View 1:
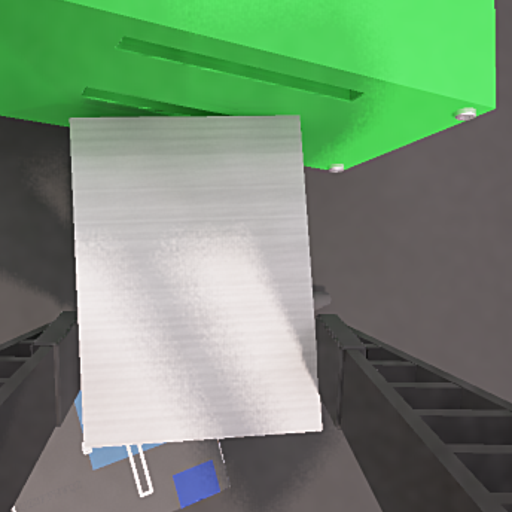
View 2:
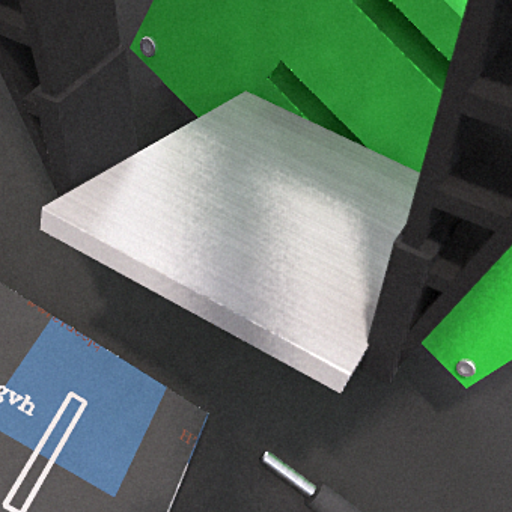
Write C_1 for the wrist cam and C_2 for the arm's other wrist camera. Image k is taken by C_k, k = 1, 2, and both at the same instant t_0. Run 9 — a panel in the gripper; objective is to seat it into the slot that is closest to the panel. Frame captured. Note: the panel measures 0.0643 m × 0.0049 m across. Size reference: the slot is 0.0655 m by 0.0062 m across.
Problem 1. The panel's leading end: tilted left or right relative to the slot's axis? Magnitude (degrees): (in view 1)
4 degrees left

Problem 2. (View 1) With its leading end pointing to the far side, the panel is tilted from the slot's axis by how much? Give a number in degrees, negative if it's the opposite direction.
1

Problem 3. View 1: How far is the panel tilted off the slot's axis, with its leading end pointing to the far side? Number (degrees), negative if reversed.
1

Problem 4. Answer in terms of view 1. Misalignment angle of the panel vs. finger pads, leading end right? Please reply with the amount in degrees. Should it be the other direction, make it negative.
-4

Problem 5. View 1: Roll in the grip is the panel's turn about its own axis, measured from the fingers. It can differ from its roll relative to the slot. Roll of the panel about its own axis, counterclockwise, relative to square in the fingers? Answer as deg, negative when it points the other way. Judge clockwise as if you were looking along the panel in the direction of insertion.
-6

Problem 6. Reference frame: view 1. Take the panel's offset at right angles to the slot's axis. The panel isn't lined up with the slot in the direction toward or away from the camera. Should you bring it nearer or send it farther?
Farther

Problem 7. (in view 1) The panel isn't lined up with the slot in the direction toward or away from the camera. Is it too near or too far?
Too near

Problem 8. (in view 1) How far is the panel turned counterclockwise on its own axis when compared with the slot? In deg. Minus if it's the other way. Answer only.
19

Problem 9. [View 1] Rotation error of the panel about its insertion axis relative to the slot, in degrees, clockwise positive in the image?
-19
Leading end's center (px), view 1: (186, 119)
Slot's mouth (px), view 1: (197, 113)
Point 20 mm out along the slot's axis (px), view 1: (196, 183)
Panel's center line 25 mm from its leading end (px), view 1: (191, 206)
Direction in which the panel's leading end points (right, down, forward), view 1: [-0.06, -1.00, 0.07]
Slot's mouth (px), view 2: (358, 155)
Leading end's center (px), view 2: (346, 148)
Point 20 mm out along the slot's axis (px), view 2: (328, 179)
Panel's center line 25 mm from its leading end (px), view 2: (313, 178)
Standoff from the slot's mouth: 2.3 mm
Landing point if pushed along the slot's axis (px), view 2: (350, 145)
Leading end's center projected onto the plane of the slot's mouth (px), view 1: (186, 111)
